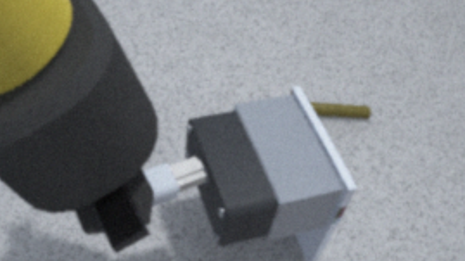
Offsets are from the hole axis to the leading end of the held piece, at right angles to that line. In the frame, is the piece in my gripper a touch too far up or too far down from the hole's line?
up

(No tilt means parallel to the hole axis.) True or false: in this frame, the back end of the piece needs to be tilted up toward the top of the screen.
True
